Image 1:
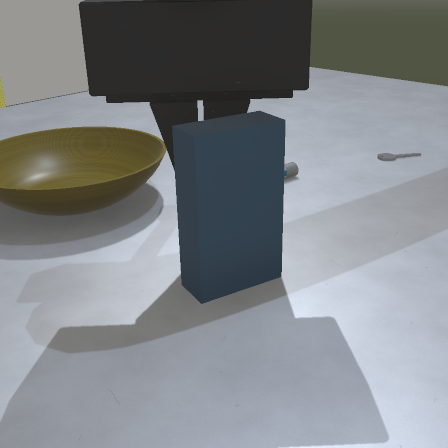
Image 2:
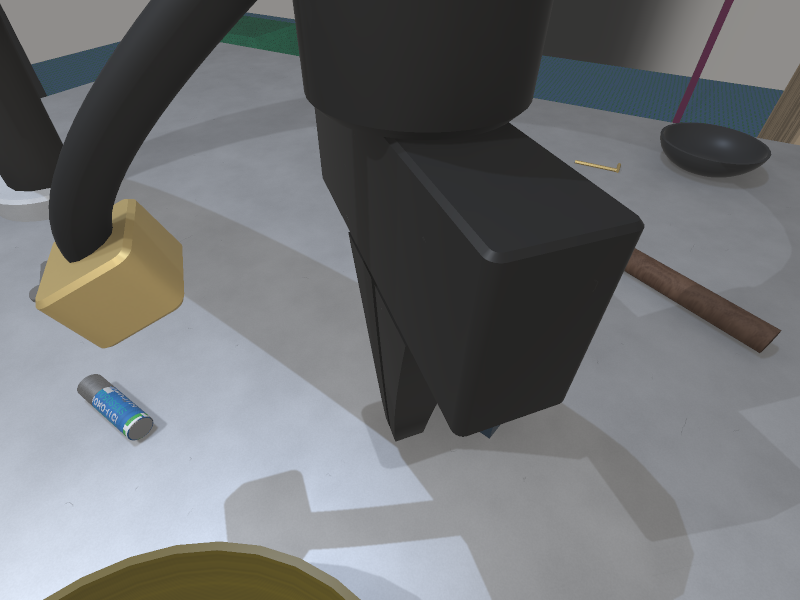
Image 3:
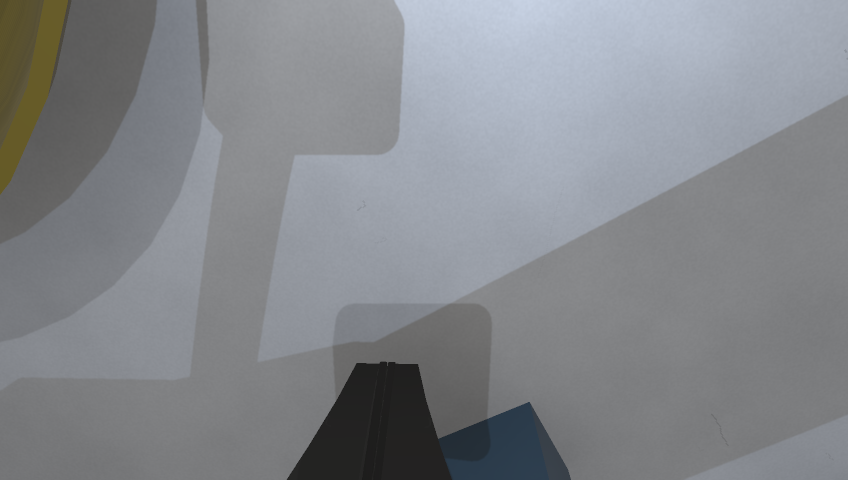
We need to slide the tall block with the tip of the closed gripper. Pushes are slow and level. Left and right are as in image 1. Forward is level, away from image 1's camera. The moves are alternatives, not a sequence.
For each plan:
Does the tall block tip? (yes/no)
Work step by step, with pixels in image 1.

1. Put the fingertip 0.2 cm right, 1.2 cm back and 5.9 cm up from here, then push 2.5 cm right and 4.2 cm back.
Center of mass: (230, 206)
Path: (204, 170) to (243, 192)
The push is 7.1 cm up, and the edge of the base is 1.4 cm past the center of mass.
Tipping takes table friction over about 0.2, and most tables have more.
Answer: yes

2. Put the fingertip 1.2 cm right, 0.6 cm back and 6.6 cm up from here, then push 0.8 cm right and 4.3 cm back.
Center of mass: (230, 206)
Path: (219, 158) to (232, 180)
The push is 7.7 cm up, and the edge of the base is 1.6 cm past the center of mass.
Tipping takes table friction over about 0.2, and most tables have more.
Answer: yes
